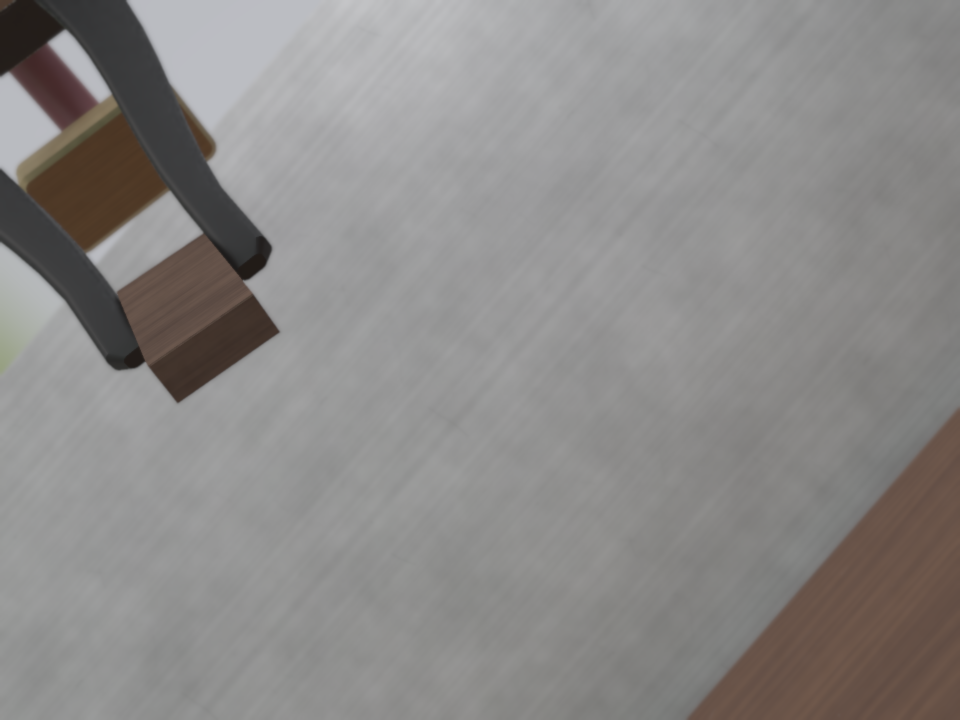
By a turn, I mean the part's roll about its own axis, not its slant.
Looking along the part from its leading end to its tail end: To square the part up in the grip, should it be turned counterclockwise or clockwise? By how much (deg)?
Counterclockwise, 4°

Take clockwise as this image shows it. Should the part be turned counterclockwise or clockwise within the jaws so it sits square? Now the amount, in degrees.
Counterclockwise, 4°
